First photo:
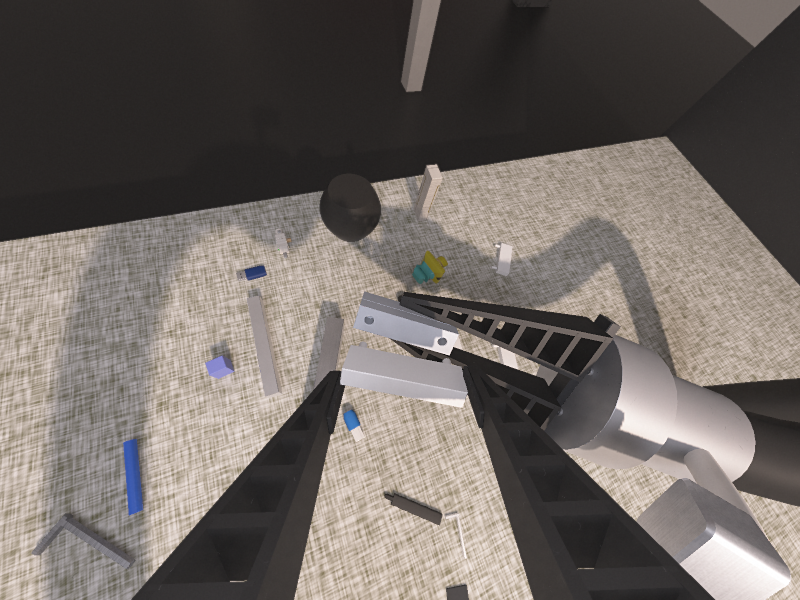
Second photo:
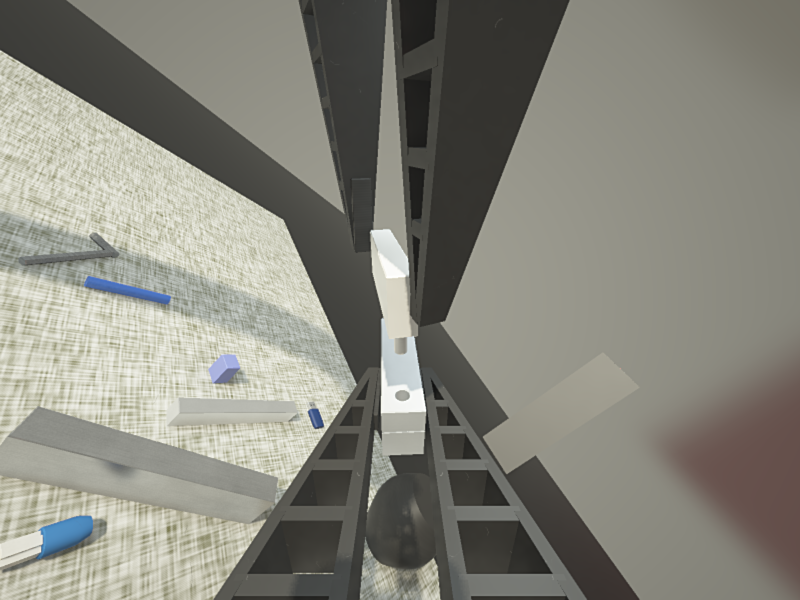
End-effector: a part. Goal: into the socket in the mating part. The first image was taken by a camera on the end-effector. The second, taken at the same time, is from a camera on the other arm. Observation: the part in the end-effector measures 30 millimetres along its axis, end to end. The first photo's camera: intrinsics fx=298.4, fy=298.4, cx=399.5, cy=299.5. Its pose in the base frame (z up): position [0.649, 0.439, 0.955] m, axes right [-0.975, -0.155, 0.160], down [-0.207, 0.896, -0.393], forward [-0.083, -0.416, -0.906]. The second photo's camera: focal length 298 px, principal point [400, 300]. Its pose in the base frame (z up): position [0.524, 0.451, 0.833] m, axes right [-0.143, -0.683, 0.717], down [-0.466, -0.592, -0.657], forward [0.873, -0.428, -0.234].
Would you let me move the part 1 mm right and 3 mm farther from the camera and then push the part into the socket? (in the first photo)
Not yet. That move goes the wrong way. Tilt the part's rear end 2° right, pivoting on its leading end. Roll it 7° clockwise, as seen from its rear end. Move the part 1 mm right and 3 mm closer to the camera. Then push it straight in.
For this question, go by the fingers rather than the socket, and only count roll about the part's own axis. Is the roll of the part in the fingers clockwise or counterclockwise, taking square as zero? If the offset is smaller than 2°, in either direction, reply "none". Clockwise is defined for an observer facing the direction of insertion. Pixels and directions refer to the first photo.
clockwise
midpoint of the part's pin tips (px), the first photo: [405, 352]
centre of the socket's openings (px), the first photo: [406, 331]
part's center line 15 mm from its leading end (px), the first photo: [404, 369]
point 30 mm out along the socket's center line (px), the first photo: [407, 359]
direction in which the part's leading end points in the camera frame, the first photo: [0.04, -0.38, 0.92]
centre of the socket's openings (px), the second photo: [399, 355]
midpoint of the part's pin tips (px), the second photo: [391, 318]
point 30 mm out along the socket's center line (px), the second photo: [399, 293]
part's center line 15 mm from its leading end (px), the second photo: [389, 284]
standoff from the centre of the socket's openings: 19 mm
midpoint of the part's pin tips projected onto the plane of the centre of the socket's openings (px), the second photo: [391, 355]
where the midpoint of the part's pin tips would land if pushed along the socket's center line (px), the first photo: [404, 336]
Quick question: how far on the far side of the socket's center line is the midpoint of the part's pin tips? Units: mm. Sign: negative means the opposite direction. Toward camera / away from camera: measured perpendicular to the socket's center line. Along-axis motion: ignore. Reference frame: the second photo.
0
